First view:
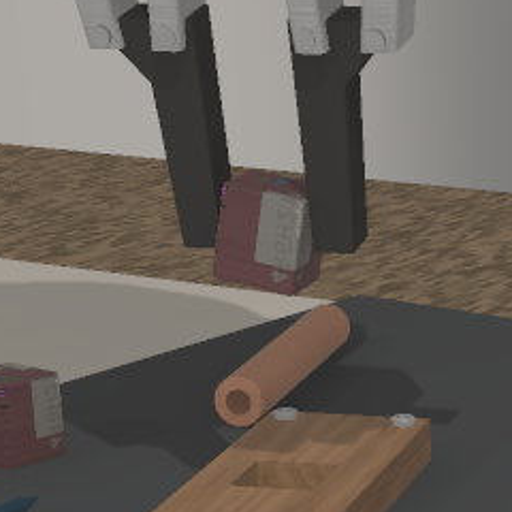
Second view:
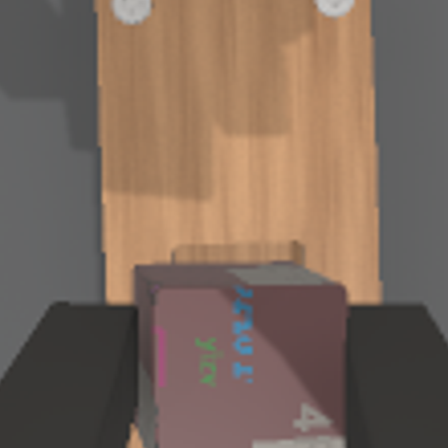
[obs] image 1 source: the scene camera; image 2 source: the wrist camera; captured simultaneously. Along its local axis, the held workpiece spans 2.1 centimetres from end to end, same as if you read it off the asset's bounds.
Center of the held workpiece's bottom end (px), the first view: (266, 278)
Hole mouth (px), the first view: (284, 475)
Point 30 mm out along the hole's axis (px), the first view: (278, 348)
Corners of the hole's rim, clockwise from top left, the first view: (228, 485), (257, 460), (339, 464), (313, 490)
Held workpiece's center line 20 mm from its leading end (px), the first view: (277, 191)
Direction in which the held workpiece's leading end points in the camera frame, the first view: [-0.17, 0.89, 0.43]
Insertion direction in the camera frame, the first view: [0.01, 0.92, 0.39]
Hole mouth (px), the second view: (240, 309)
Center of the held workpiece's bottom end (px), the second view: (215, 345)
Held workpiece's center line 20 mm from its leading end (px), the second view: (249, 380)
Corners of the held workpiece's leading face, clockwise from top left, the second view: (131, 263), (298, 260), (297, 422), (133, 429)
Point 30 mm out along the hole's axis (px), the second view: (241, 343)
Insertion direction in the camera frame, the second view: [-0.01, 0.01, 1.00]
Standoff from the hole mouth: 46 mm
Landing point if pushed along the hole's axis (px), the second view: (221, 293)
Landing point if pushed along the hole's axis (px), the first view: (276, 471)
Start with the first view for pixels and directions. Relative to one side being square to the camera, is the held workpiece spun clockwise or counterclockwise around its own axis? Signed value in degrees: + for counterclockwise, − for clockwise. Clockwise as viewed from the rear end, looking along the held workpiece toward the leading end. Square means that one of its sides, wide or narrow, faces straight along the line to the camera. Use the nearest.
-19
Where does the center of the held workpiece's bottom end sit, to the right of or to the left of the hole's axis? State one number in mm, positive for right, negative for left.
-2
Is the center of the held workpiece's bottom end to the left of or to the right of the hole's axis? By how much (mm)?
Left, 2 mm
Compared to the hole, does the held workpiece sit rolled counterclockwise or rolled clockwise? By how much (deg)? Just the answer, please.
Clockwise, 2 degrees
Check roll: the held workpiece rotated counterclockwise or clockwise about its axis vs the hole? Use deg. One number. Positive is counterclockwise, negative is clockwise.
-2
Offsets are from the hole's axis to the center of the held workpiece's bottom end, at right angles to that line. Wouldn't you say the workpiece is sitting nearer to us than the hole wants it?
No
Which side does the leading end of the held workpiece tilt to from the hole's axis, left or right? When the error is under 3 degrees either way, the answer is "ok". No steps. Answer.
Left
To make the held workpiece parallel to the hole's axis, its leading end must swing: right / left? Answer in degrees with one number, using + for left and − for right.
-10
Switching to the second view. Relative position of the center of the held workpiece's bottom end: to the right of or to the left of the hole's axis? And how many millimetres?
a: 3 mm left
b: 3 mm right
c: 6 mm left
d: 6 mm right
a
